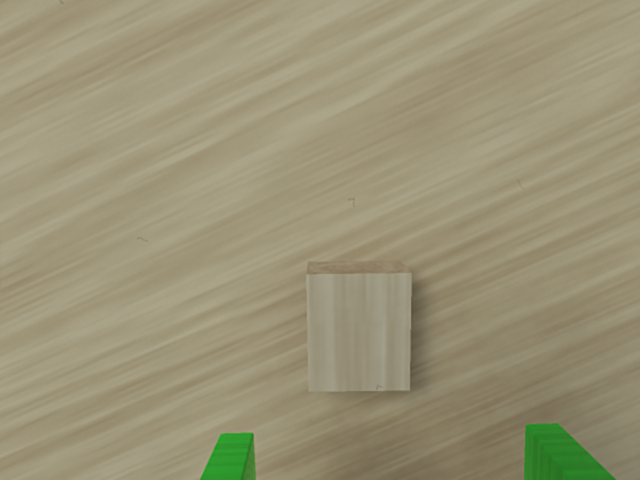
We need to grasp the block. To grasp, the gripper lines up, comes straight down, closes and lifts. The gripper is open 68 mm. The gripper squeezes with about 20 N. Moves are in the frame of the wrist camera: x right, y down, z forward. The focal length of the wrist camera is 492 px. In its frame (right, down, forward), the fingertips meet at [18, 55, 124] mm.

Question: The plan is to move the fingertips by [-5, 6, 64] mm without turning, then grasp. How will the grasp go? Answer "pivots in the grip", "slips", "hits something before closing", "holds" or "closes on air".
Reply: closes on air

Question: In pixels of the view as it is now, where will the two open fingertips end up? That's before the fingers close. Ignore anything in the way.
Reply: [264, 402] and [442, 397]

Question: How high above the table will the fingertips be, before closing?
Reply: 8 mm
